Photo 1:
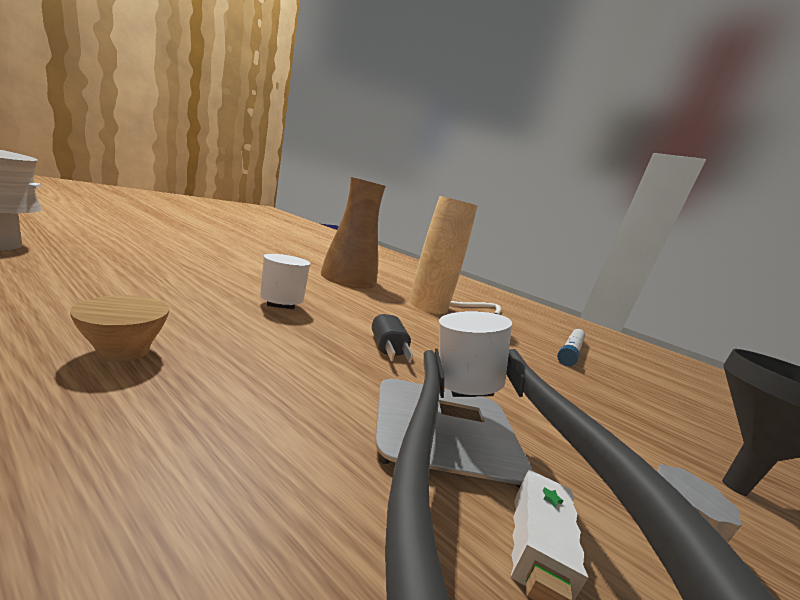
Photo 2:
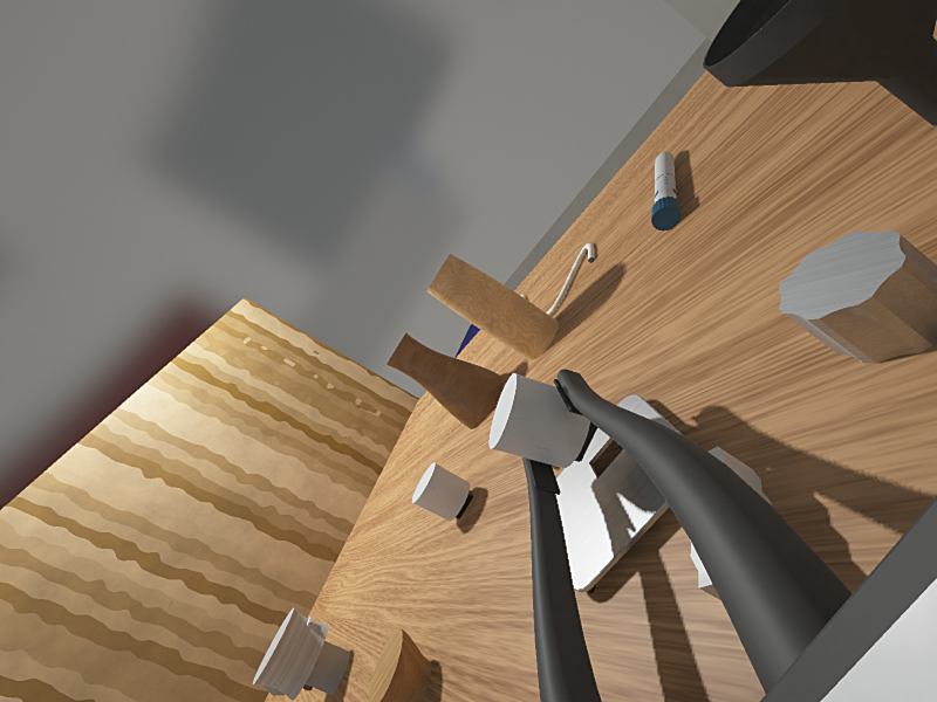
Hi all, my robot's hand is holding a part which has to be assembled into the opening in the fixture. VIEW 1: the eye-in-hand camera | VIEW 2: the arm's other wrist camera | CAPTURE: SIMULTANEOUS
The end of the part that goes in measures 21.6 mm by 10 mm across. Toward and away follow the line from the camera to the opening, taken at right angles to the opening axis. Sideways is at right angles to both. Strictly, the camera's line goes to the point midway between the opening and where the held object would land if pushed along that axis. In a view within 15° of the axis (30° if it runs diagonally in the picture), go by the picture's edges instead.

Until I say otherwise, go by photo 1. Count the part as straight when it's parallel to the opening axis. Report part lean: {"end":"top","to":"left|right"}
{"end":"top","to":"left"}
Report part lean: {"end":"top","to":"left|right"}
{"end":"top","to":"left"}
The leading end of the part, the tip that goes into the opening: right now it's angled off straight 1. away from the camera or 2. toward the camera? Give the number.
1
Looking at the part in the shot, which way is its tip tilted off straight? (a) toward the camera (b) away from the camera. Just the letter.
b
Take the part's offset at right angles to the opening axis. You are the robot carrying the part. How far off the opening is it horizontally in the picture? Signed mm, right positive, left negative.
+1 mm
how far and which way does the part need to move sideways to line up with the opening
1 mm left
